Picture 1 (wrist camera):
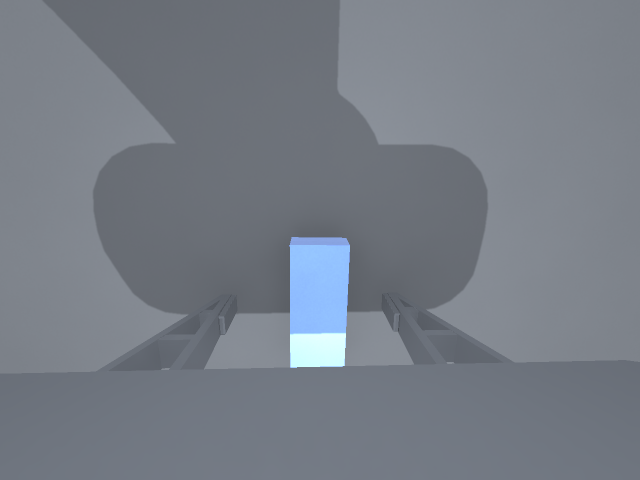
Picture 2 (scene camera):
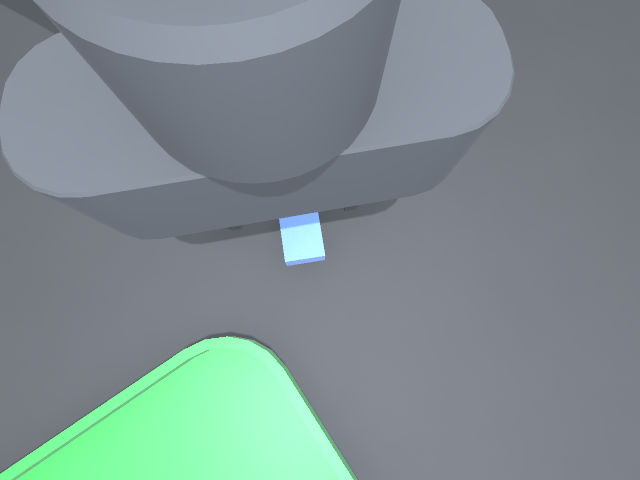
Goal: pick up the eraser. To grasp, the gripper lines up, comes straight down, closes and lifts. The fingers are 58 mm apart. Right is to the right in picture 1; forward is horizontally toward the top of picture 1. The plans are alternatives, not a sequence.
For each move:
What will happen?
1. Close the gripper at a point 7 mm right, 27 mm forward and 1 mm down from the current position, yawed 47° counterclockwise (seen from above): A finger catches its edge, and pushes it aside.
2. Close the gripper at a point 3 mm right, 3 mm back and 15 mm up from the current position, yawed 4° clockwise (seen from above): The fingers miss it, and close on air.
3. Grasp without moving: It's held firmly, and lifts cleanly.
